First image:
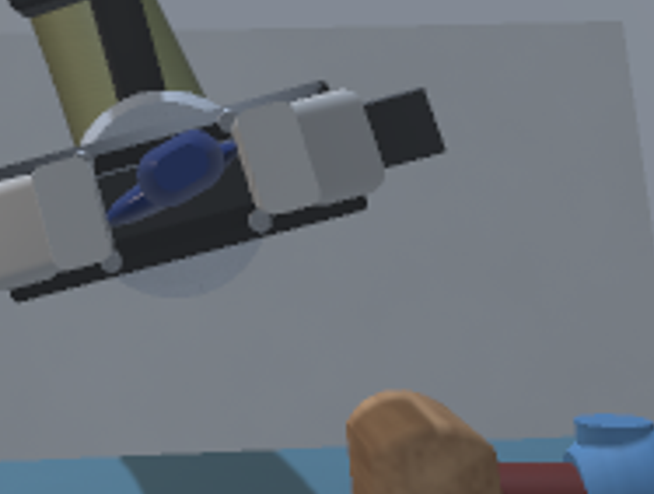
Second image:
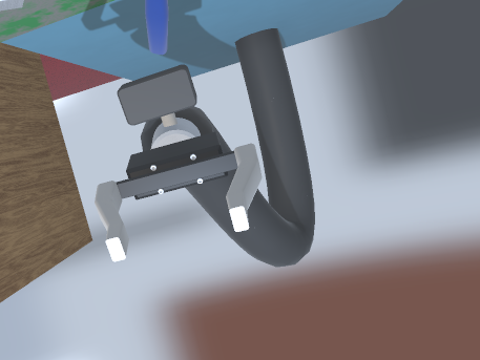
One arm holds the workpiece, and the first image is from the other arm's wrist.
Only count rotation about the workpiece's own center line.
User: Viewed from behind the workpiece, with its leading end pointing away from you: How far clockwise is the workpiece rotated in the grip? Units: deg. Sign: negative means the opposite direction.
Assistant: 14
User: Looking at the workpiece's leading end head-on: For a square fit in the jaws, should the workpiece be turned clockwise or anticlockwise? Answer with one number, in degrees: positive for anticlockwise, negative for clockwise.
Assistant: -14
